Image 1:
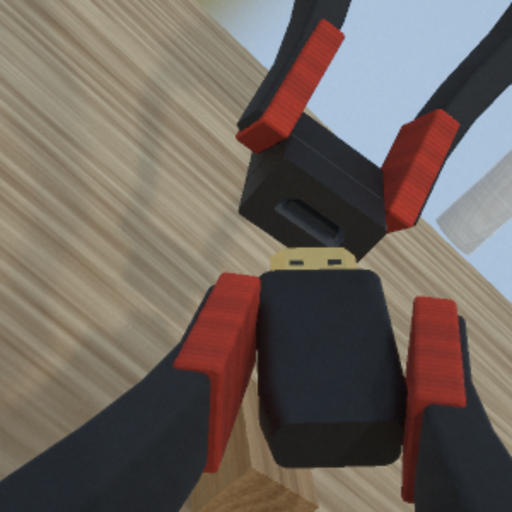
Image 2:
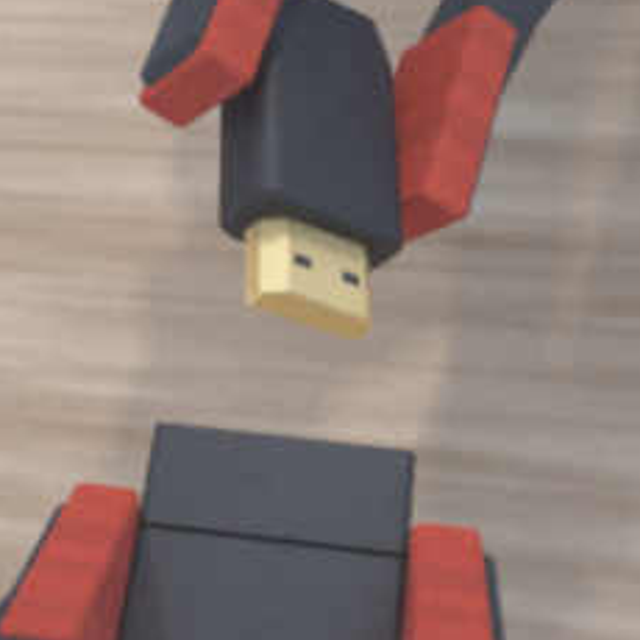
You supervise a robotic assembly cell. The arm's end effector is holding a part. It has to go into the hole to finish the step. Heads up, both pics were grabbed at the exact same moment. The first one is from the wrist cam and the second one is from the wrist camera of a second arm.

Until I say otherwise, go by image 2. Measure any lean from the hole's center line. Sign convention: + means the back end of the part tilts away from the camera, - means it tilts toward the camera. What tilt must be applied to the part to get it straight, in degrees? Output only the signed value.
+2.0
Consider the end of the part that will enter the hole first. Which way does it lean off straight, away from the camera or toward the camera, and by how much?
Away from the camera, 2.0°
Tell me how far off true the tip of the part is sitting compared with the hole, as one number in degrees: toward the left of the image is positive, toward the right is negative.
-7.5°
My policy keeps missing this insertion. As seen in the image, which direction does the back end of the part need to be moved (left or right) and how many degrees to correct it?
Right, 7.5 degrees
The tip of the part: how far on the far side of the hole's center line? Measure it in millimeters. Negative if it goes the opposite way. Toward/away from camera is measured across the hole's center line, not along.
-2.8
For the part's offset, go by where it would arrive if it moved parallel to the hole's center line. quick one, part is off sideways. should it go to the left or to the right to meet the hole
to the left
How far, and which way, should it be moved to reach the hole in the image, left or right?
1.1 mm left
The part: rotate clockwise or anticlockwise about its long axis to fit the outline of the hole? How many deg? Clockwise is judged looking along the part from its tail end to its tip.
Clockwise, 35.9°
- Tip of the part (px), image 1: (312, 257)
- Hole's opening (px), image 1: (312, 221)
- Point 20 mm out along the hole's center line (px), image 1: (307, 286)
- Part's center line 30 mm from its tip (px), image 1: (331, 391)
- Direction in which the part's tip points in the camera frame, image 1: [-0.06, -0.48, 0.87]
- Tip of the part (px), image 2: (314, 315)
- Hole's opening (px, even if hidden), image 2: (283, 469)
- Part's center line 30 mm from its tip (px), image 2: (308, 80)
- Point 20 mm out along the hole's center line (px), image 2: (305, 296)
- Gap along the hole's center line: 16.1 mm
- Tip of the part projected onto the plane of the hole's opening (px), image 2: (296, 459)
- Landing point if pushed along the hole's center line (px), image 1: (316, 208)
